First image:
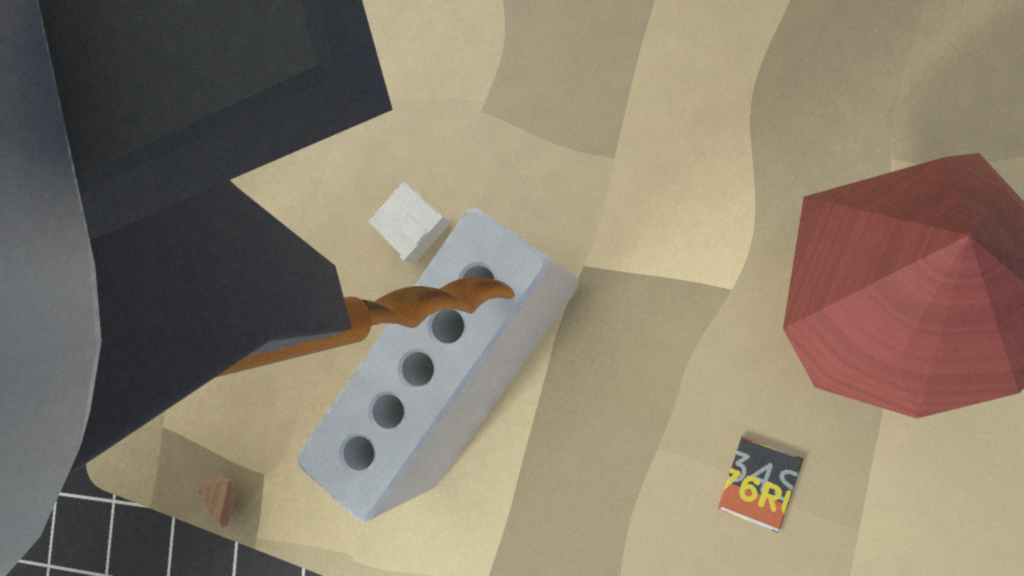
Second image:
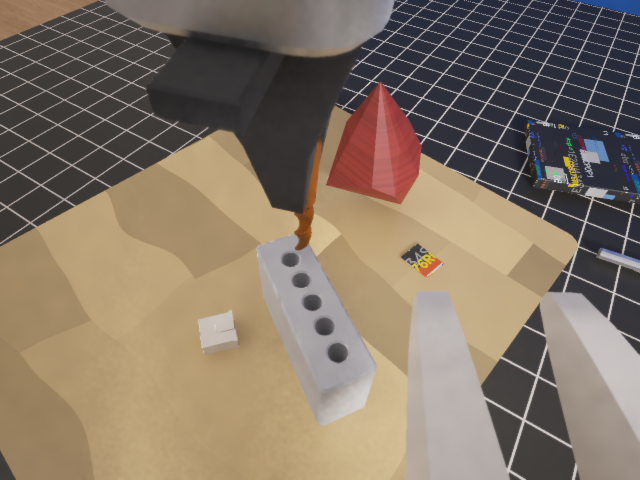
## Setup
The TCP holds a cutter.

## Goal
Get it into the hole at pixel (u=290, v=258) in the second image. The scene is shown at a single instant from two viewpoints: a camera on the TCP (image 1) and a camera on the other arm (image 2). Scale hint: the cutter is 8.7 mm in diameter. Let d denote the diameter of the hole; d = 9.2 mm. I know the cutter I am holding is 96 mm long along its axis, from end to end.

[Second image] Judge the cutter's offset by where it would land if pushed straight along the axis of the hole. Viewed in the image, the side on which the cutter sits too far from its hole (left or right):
Right

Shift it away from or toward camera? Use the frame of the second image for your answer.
Toward

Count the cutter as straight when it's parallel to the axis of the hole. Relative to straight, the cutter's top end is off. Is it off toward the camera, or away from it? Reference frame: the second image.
toward
